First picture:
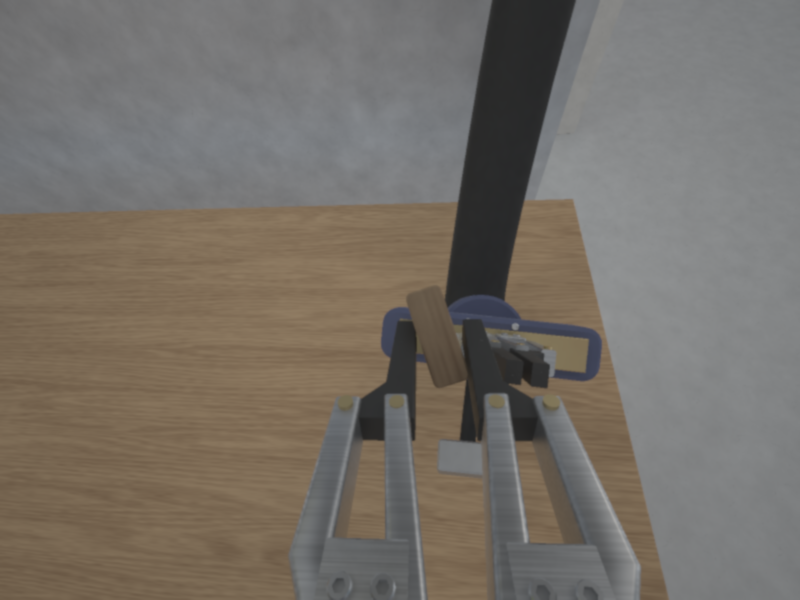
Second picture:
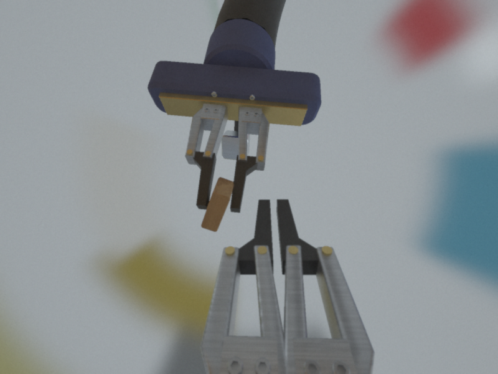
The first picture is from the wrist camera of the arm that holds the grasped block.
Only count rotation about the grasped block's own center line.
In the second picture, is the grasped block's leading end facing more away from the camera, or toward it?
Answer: toward
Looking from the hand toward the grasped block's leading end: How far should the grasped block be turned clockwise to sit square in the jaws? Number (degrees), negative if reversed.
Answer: 17.0
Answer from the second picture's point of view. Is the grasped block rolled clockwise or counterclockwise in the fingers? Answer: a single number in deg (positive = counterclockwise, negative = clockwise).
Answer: -17.0
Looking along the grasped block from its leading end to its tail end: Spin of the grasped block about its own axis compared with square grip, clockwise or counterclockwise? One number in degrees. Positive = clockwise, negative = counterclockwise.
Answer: 17.0
